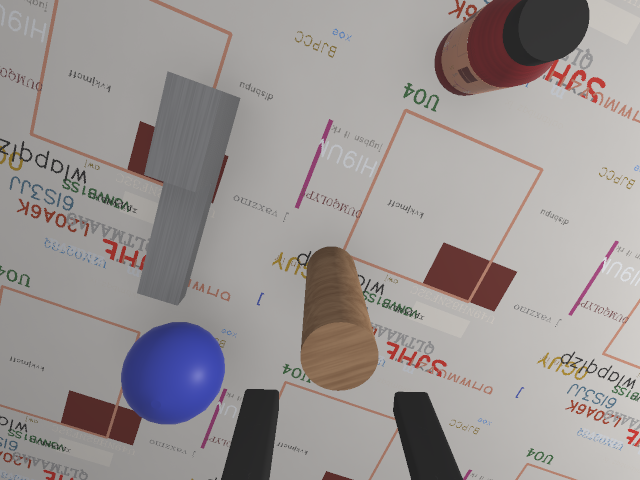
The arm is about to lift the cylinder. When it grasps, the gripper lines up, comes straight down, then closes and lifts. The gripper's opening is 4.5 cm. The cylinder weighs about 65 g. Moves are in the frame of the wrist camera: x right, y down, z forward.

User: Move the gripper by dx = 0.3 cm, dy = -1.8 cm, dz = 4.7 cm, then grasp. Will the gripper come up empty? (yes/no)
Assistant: no

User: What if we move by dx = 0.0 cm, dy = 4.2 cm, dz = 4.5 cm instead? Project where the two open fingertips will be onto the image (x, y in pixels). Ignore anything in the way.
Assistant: (288, 447) and (376, 449)

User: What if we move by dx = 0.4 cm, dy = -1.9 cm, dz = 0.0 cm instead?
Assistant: (289, 352) and (404, 354)

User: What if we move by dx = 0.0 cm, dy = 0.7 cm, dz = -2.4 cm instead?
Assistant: (271, 452) and (407, 454)

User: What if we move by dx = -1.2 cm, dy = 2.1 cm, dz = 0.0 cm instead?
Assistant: (249, 453) and (363, 455)
